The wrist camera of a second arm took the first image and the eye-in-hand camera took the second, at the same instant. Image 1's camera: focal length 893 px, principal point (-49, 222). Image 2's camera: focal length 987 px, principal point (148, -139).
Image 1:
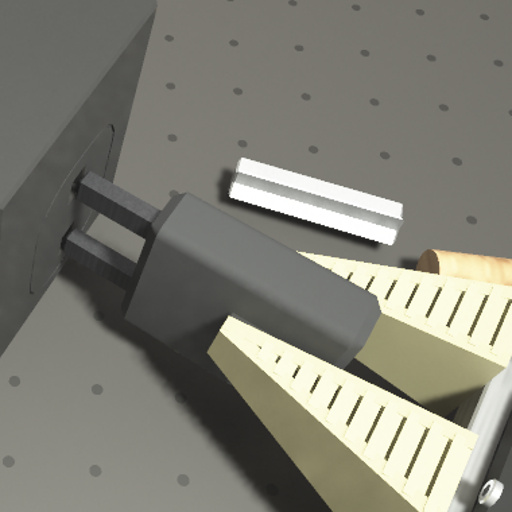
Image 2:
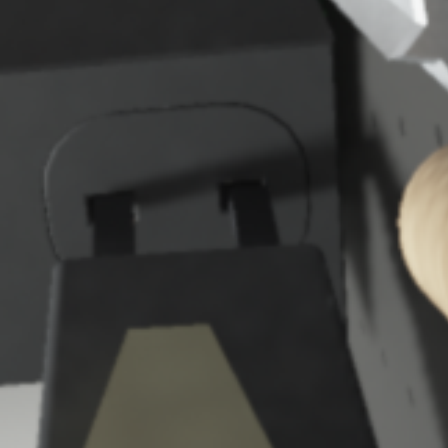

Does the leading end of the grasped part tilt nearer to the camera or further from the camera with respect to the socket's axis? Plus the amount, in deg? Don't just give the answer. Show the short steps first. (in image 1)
If it were straight, the grasped part would be seen about 79° from end-on
It's seen about 78° from end-on
Its back end leans 79 - 78 = 1° nearer to the camera, so its leading end points further from the camera
Answer: 1° further
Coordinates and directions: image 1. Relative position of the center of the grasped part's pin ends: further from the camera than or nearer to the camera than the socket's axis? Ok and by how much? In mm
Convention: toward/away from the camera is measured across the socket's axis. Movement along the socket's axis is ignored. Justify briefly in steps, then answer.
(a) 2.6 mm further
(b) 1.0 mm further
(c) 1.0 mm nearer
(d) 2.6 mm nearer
Image 1: leading end at (74, 213), socket at (71, 212)
Image 2: leading end at (181, 199), socket at (177, 202)
Let g be the gap along the axis, d the offset away from image 1's camera, and s the offset downward in image 1
s ≈ -0.3 mm
In image 1 it looks 0.6 mm out along the axis: 0.98 g + 0.2 d = 0.6
In image 2 it looks 0.7 mm across the axis (right is positive): 0.83 d + 0.57 s = 0.7
Solving: g = 0.4 mm, d = 1.0 mm
Answer: b
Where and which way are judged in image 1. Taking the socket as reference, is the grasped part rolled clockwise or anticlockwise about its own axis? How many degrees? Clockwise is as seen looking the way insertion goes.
2° clockwise
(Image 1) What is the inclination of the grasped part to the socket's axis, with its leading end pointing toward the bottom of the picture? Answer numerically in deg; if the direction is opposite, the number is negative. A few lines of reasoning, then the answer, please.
Leading end at (74, 213)
50 mm back along its center line: (274, 330)
If it were straight, that would be at (279, 320)
The difference has a component of 10.8 px toward the bottom of the picture
At about 4.72 px/mm, that's 10.8 / 4.72 = 2.3 mm
Its back end leans asin(2.3 / 50) = 3° that way, so its leading end points toward the top of the picture
Answer: -3
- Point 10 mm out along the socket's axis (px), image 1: (110, 233)
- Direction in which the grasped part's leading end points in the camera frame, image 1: [-0.81, -0.50, 0.32]
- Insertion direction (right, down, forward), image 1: [-0.83, -0.46, 0.30]
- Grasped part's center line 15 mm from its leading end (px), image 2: (187, 262)
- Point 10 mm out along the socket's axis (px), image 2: (179, 240)
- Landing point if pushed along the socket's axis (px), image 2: (181, 197)
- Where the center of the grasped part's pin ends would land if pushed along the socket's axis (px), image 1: (72, 212)
